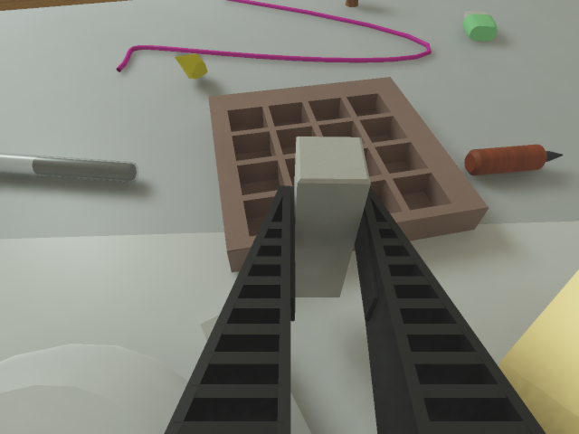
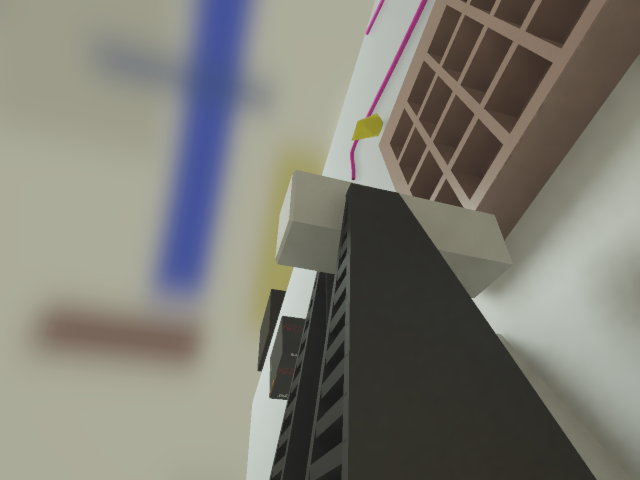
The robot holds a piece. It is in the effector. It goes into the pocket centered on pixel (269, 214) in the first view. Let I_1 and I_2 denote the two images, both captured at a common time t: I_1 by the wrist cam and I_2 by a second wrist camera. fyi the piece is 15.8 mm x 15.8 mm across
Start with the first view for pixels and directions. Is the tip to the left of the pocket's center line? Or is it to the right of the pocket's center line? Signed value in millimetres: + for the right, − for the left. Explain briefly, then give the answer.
Tip at (314, 277), pocket at (269, 214)
Gap along the axis ≈ 3.0 mm
Pushed straight in, it lands at (313, 281)
Its miss has a component of 45.5 px to the right
Scale that way ≈ 2.64 px/mm
Offset = 45.5 / 2.64 = 17.2 mm
=> 17.2
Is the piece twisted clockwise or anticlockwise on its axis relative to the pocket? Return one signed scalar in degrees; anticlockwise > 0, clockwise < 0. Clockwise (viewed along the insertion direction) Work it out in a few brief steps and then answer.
Across its tip, its midline runs from (293, 277) to (335, 277)
Matched to the pocket, that would run from (294, 281) to (334, 273)
So it's rolled about 12° clockwise
=> -12
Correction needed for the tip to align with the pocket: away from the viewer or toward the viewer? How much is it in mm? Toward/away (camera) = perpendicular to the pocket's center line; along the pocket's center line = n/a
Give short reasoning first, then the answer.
The first view: tip at (314, 277), pocket at (269, 214)
The second view: tip at (486, 257), pocket at (441, 215)
Let g be the gap along the axis, d the offset away from the first view's camera, and s the offset to the right in the first view
s ≈ 17.2 mm
In the first view it looks -22.5 mm out along the axis: 0.64 g + 0.76 d - 0.07 s = -22.5
In the second view it looks -13.4 mm out along the axis: 0.88 g + 0.34 d - 0.32 s = -13.4
Solving: g = 2.7 mm, d = -30.3 mm
=> Away, 30.3 mm
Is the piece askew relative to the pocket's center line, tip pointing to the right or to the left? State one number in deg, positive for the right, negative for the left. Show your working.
Tip at (314, 277)
50 mm back along its center line: (329, 169)
If it were straight, that would be at (327, 170)
The difference has a component of 2.0 px to the right
At about 4.24 px/mm, that's 2.0 / 4.24 = 0.5 mm
Its back end leans asin(0.5 / 50) = 1° that way, so its tip points to the left
=> -1
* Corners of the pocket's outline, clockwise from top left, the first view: (243, 200), (287, 194), (297, 228), (249, 236)
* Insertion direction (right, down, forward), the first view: [-0.01, 0.64, 0.77]
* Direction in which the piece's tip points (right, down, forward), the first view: [-0.02, 0.64, 0.77]
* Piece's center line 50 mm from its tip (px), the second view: (300, 220)
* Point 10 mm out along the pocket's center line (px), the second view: (415, 210)
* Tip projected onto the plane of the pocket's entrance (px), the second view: (496, 259)
